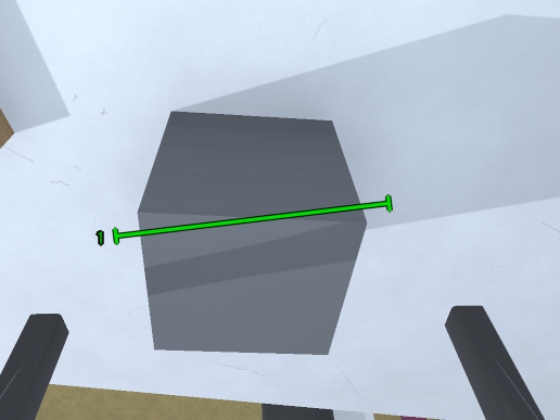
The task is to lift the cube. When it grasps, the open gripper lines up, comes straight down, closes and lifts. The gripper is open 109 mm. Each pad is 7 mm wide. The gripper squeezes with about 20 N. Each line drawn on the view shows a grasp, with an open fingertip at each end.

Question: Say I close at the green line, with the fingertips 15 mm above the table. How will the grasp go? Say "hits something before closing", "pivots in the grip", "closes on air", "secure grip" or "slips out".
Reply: secure grip
